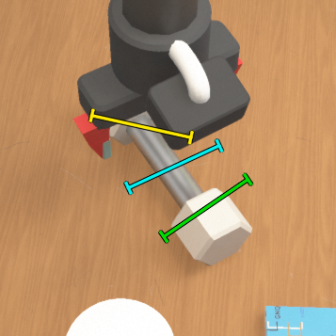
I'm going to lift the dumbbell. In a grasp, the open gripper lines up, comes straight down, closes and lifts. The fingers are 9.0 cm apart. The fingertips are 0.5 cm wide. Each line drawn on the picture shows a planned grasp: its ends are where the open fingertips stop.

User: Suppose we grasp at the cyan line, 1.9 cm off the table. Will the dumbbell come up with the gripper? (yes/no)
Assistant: yes
